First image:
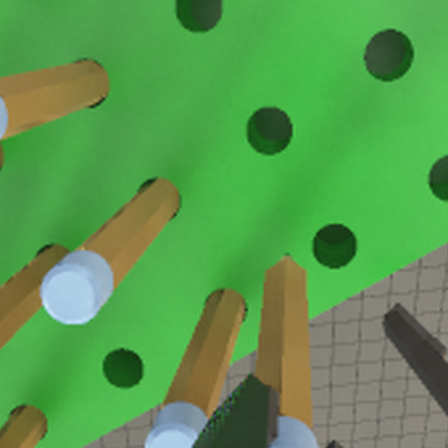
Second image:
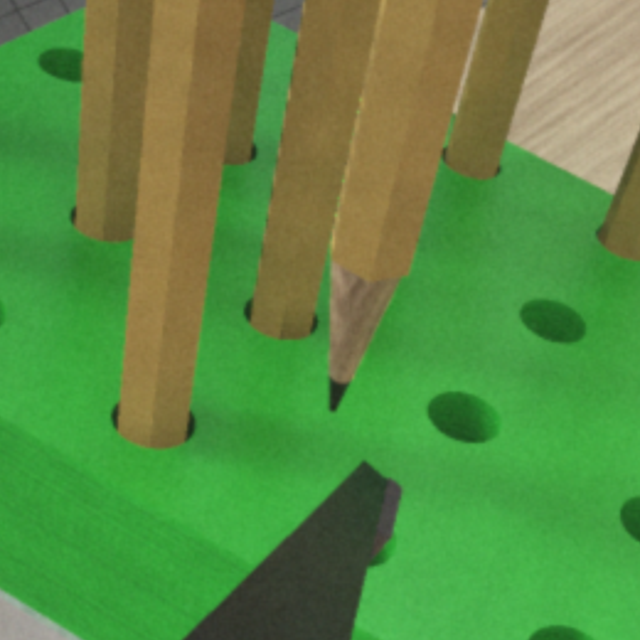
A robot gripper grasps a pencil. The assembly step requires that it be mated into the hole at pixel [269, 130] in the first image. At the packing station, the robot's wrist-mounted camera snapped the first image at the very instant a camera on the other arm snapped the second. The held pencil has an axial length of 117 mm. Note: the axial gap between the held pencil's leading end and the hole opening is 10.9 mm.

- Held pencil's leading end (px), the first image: (286, 255)
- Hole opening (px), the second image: (464, 417)
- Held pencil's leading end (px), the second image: (332, 410)
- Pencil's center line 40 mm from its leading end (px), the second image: (407, 98)
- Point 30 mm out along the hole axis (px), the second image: (530, 223)
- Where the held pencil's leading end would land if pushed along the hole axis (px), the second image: (316, 476)
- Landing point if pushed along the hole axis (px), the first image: (288, 245)
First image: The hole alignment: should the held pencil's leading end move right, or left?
Left
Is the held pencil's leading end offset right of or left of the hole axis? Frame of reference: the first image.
Right
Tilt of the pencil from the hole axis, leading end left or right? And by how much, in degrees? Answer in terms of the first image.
Left, 2 deg
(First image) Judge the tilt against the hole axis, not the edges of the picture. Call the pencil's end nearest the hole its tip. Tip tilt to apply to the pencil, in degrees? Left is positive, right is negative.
-2°
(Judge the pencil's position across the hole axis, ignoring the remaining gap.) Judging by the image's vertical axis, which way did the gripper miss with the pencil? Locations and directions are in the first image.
Down
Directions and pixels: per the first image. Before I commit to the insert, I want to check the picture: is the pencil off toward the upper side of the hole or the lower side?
It's off toward the lower side in the picture.
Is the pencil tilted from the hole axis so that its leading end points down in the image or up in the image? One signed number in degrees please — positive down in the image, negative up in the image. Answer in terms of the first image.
-2
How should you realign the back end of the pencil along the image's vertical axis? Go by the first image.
Tilt it up
